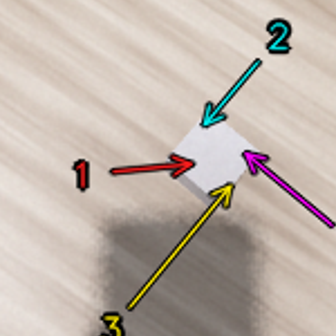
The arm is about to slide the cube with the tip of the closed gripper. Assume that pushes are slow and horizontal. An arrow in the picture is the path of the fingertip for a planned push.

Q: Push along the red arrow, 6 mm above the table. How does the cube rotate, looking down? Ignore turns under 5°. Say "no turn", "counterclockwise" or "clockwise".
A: no turn

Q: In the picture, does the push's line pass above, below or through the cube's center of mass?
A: Through it

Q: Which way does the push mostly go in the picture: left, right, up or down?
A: right

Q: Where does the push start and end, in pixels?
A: From (113, 171) to (191, 164)
